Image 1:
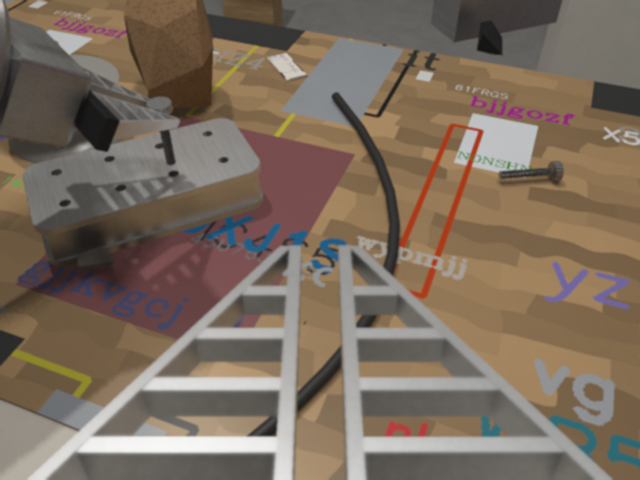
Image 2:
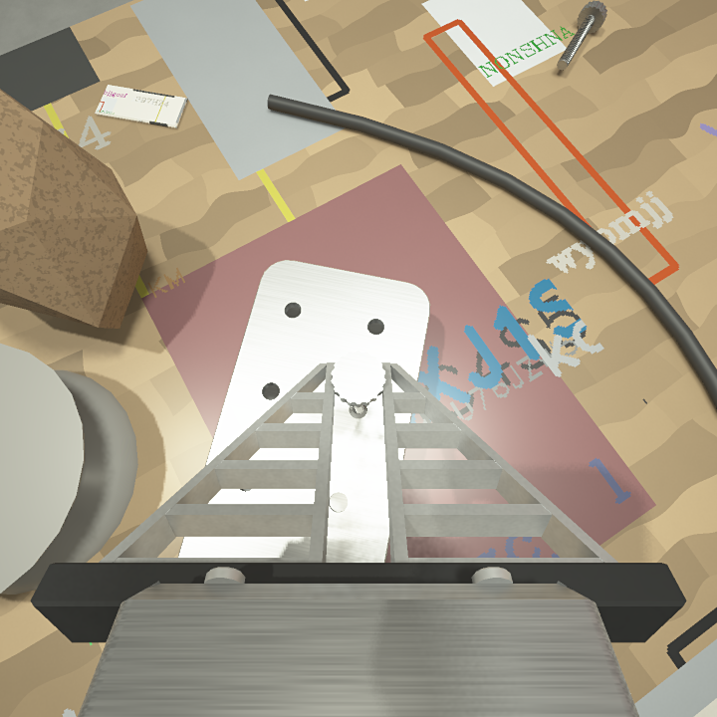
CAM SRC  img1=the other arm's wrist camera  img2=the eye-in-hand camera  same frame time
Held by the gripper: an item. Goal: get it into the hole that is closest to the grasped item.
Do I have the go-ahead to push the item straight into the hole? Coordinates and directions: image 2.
Yes. It's lined up and straight, so slide it straight in.
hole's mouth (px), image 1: (173, 173)
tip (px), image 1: (171, 163)
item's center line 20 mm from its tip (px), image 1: (164, 130)
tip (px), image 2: (358, 405)
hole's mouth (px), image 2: (358, 409)
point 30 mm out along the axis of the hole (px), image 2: (358, 389)
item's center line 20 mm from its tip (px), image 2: (358, 391)
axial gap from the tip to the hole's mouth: 7.0 mm
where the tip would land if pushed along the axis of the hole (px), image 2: (358, 409)
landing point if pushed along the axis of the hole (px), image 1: (173, 173)
